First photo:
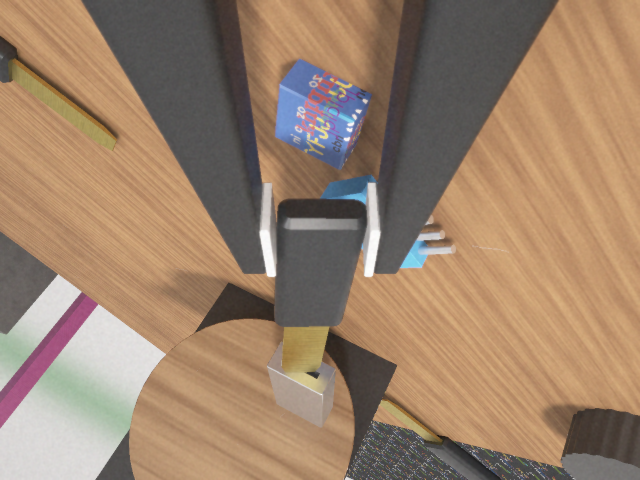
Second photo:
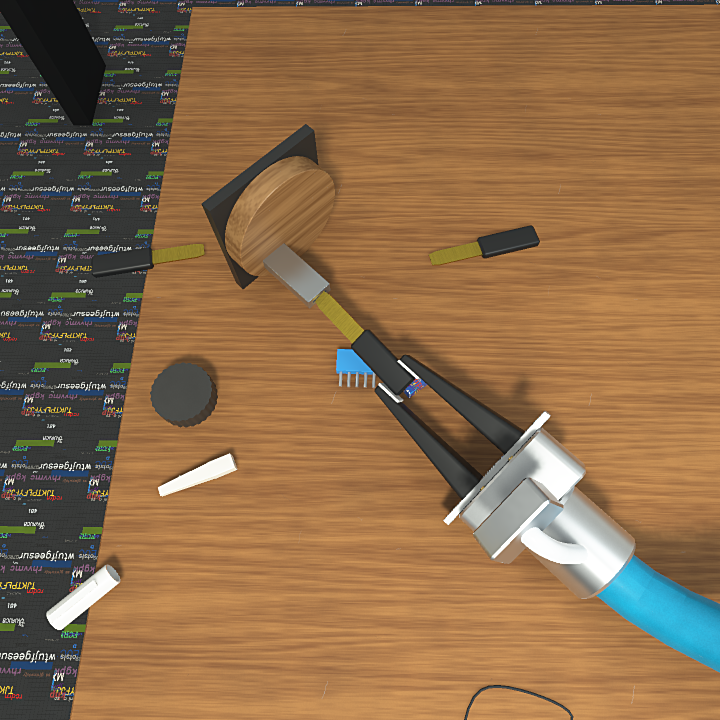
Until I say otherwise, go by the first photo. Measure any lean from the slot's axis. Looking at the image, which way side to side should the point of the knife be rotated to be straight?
Right

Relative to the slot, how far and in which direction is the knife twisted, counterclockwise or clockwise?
It's twisted 30.4° counterclockwise.

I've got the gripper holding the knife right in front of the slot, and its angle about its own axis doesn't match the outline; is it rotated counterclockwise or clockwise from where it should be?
It's rotated 30.4° counterclockwise from where it should be.

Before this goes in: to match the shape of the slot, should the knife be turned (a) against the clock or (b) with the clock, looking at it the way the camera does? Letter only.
b

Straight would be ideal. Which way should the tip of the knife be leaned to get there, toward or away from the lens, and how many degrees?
Away from the lens, 2.5°

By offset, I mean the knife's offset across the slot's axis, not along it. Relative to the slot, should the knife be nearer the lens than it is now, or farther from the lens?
Farther

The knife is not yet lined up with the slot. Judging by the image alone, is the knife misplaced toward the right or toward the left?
Toward the left

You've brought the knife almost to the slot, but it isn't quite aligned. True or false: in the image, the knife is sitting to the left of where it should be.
True

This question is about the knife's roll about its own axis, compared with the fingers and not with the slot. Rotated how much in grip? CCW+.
+3.0°

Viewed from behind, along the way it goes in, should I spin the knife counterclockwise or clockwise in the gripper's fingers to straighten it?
clockwise

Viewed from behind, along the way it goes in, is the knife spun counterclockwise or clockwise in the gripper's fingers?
counterclockwise
